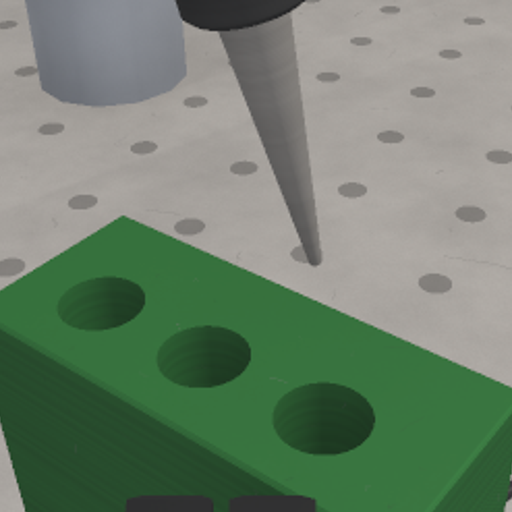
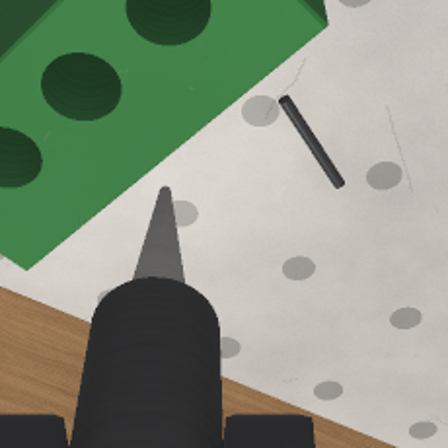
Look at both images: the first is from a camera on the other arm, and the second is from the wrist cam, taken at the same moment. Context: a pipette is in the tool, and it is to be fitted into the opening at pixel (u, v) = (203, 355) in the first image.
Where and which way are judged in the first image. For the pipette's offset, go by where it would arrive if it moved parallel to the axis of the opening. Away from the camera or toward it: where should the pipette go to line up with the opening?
Toward it
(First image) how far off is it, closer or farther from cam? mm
farther, 17 mm
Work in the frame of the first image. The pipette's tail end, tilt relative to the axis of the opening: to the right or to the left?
Left
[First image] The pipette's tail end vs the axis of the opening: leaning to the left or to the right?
Left
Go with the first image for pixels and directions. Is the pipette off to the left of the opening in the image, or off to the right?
It's off to the right.
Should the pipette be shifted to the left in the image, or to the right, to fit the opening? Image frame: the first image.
It should be shifted to the left.
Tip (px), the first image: [315, 262]
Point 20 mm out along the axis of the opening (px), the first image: [194, 250]
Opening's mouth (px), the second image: [81, 87]
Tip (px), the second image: [165, 191]
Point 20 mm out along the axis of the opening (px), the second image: [69, 152]
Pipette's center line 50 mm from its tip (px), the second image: [154, 343]
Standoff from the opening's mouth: 5 mm
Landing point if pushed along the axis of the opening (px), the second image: [165, 175]
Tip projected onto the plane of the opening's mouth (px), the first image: [315, 286]
